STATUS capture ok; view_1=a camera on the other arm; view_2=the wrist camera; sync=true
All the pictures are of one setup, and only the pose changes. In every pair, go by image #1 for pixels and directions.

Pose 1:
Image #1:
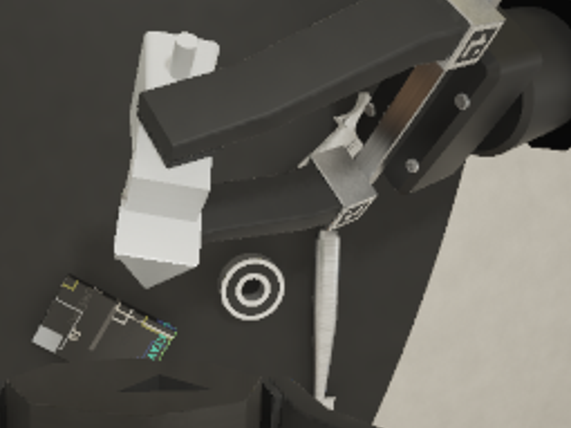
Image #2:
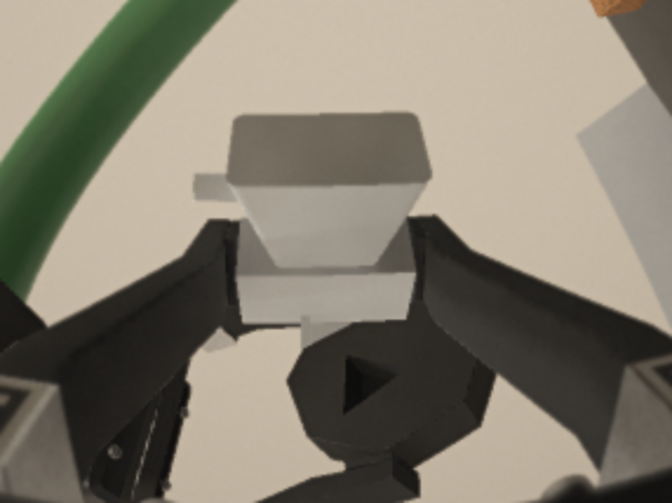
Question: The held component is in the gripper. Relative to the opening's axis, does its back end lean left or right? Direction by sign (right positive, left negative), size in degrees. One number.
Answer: +5
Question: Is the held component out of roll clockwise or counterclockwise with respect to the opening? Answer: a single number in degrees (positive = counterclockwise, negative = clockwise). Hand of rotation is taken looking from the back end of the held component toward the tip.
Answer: +4

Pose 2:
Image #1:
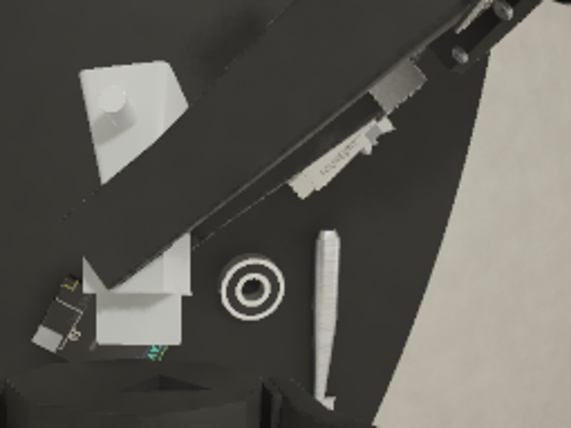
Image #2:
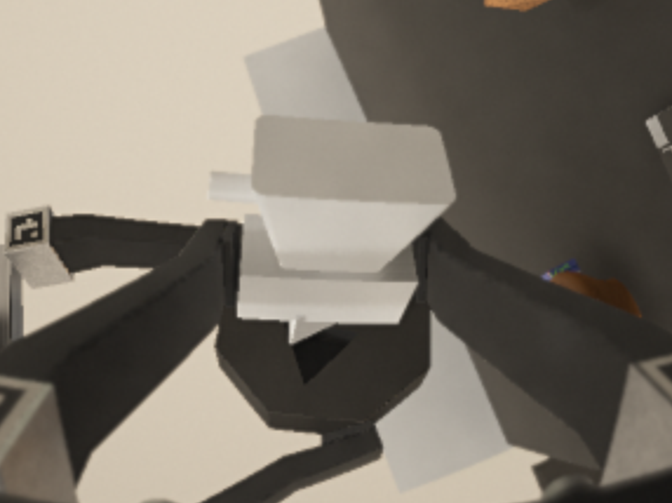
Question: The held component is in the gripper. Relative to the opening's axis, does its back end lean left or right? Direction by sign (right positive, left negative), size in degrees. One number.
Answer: -1
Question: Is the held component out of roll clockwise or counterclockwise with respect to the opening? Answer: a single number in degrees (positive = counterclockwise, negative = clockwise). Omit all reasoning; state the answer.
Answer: -16
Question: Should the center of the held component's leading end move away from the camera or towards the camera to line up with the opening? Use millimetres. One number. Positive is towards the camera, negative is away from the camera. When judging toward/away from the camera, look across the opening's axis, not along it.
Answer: -0.4

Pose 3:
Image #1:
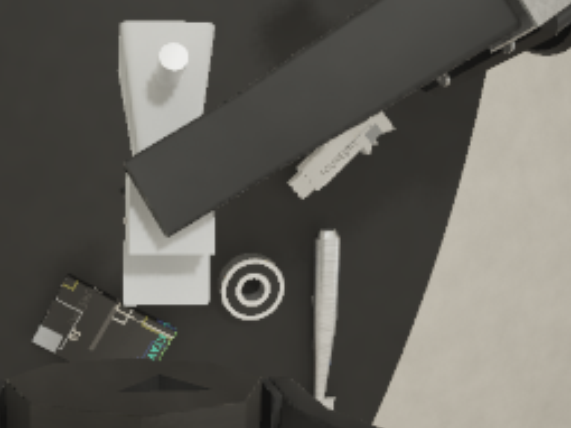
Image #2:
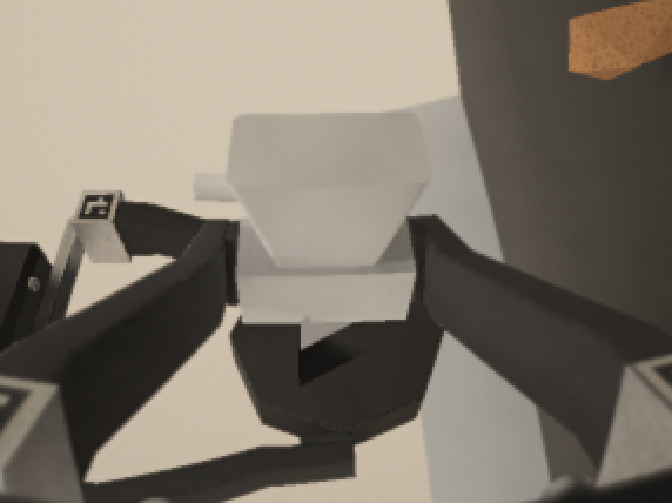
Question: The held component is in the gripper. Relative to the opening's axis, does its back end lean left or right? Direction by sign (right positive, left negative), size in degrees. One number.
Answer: 0
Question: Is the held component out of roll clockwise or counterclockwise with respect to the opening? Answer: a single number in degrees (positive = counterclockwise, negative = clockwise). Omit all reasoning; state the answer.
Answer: 0
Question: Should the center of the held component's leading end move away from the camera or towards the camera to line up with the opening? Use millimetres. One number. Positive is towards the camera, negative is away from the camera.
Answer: 0.0
